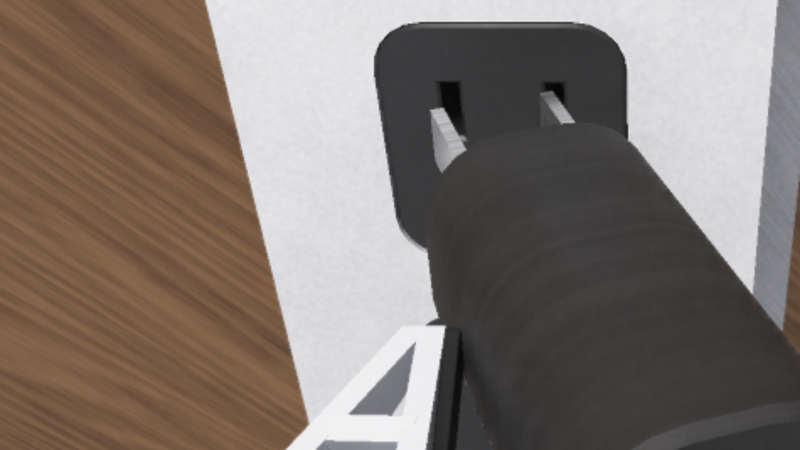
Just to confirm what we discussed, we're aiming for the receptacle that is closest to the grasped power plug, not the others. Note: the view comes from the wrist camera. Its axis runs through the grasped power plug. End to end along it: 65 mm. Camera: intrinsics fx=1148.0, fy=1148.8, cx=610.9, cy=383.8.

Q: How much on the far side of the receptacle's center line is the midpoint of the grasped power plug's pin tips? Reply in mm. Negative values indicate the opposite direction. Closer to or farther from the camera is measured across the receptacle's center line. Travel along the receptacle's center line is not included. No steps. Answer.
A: -3.1

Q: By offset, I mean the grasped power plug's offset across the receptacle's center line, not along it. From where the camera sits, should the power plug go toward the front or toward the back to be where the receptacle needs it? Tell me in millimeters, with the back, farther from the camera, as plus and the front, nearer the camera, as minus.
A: +3.1 mm

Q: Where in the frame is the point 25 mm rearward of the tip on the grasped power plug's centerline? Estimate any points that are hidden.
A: (560, 277)

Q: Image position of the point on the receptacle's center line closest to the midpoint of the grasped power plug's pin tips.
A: (498, 188)

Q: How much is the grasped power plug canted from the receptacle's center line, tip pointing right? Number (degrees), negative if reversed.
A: -20.5

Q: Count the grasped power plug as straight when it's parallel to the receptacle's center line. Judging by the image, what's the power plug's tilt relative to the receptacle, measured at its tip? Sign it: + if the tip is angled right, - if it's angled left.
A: -20.5°

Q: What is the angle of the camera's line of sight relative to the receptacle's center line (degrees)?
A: 29.6°

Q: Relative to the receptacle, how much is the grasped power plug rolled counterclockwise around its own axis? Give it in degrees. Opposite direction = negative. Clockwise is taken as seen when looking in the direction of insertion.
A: -0.9

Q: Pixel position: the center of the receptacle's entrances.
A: (506, 148)

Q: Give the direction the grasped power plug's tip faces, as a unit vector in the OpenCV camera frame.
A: [-0.34, -0.60, 0.73]

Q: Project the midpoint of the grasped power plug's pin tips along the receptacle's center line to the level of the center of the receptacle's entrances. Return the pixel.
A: (503, 125)

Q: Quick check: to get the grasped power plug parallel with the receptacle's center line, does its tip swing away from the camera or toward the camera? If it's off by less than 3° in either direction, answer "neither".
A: toward

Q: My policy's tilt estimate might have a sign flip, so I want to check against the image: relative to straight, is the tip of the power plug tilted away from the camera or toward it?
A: The tip is tilted away from the camera.

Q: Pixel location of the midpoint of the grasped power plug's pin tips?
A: (495, 164)

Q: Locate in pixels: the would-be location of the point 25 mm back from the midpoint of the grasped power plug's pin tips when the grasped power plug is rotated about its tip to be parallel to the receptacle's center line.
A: (469, 289)
